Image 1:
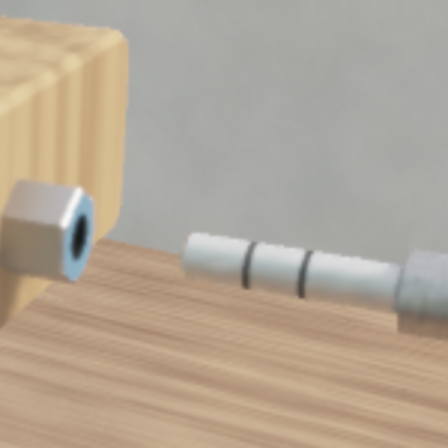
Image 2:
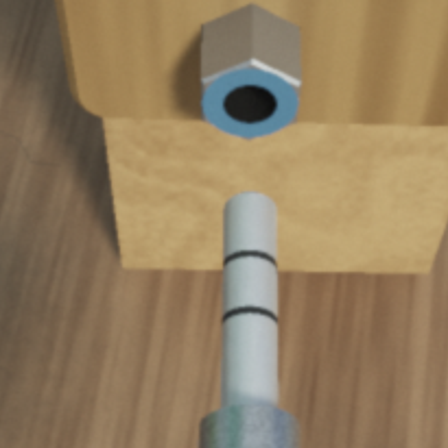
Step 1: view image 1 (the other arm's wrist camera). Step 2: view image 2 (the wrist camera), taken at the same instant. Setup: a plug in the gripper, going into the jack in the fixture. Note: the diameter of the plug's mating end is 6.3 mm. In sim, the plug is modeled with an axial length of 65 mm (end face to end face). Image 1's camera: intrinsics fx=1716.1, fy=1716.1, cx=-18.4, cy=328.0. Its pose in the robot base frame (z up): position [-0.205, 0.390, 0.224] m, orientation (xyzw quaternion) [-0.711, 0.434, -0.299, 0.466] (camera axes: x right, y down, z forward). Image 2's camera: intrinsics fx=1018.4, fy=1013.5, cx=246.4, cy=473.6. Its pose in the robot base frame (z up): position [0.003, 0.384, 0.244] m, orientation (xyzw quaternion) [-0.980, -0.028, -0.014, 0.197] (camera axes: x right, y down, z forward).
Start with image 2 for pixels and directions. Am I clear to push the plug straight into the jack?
Yes. It's lined up and straight, so slide it straight in.
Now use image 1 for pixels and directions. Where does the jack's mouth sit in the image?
(79, 237)
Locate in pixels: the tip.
(183, 254)
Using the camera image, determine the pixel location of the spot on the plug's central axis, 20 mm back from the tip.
(329, 278)
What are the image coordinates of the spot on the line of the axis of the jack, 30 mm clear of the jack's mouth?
(291, 271)
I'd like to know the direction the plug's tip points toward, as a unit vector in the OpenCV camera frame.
[-0.91, -0.17, 0.37]
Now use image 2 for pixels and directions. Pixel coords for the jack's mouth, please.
(250, 104)
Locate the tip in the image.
(249, 202)
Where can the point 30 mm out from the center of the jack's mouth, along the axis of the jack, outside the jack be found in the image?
(251, 308)
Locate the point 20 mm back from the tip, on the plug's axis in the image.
(249, 347)
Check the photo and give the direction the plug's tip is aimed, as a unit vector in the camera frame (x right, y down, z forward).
[0.00, -0.92, 0.39]
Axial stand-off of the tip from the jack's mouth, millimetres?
15.2 mm
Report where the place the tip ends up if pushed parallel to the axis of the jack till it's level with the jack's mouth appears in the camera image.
(249, 104)
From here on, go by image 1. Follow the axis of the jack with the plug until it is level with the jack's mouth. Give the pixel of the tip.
(78, 237)
